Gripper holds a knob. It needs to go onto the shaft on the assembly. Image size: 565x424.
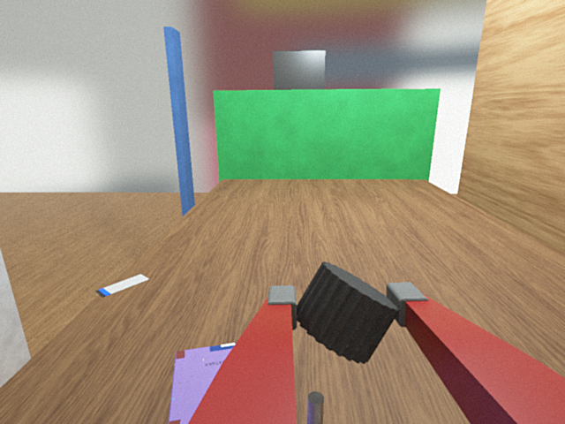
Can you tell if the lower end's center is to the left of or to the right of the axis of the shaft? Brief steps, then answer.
Lower end at (330,334), shaft at (315,397)
Gap along the axis ≈ 21.7 mm
Pushed straight on, it lands at (328,379)
Its miss has a component of 11.8 px right
Scale that way ≈ 2.55 px/mm
Offset = 11.8 / 2.55 = 4.6 mm
So: right
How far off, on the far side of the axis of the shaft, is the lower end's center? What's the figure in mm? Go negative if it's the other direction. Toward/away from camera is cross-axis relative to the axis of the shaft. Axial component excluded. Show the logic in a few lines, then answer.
Lower end at (330,334), shaft at (315,397)
Gap along the axis ≈ 21.7 mm
Pushed straight on, it lands at (328,379)
Its miss has a component of 19.7 px to the far side
Scale that way ≈ 1.95 px/mm
Offset = 19.7 / 1.95 = 10.1 mm
So: +10.1
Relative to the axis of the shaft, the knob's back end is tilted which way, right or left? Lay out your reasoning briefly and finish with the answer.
Lower end at (330,334)
20 mm back along its center line: (356,290)
If it were straight, that would be at (332,288)
The difference has a component of 25.2 px right
At about 2.69 px/mm, that's 25.2 / 2.69 = 9.4 mm
Its back end leans asin(9.4 / 20) = 28° that way, so its lower end points left
So: right
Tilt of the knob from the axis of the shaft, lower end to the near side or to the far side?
near side
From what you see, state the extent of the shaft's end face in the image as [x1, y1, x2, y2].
[307, 391, 323, 404]
